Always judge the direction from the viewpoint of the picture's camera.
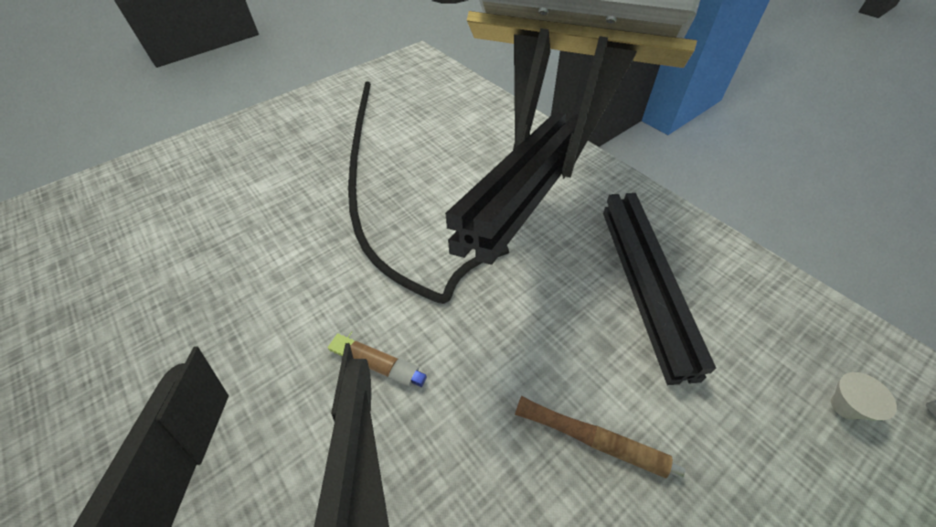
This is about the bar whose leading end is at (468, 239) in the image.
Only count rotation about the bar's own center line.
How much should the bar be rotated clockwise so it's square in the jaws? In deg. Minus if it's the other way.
7

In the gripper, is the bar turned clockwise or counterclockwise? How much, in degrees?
7° counterclockwise
